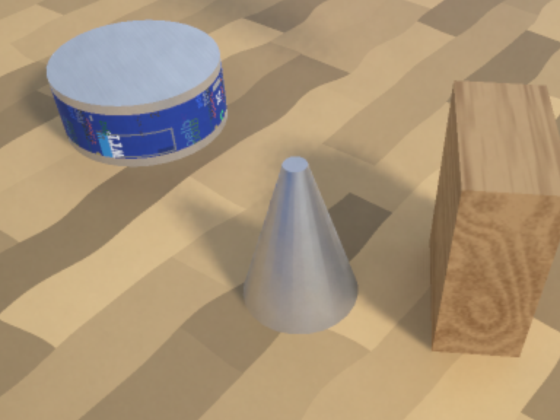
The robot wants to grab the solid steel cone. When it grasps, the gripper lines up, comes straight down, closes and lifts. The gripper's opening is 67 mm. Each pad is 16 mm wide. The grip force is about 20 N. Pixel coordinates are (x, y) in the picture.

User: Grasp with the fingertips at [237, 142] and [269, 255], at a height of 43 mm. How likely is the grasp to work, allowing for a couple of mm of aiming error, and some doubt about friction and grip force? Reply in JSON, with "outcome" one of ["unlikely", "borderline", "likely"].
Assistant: {"outcome": "unlikely"}
